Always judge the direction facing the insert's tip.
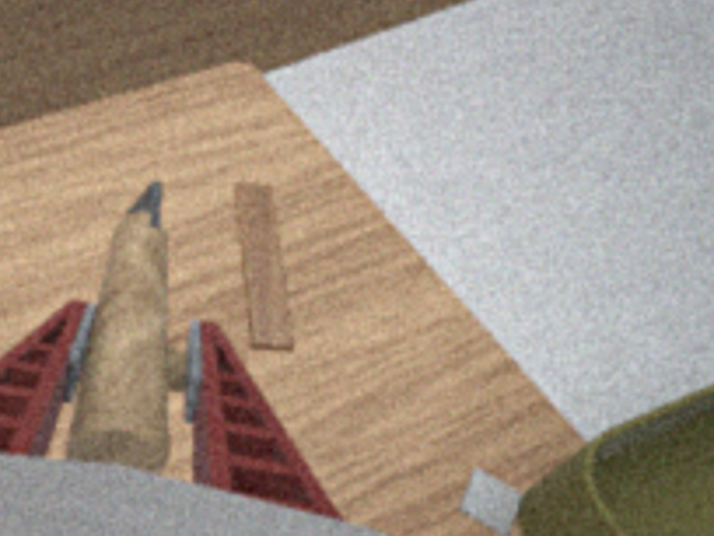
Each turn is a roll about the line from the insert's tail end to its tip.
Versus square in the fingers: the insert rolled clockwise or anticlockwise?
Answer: Anticlockwise
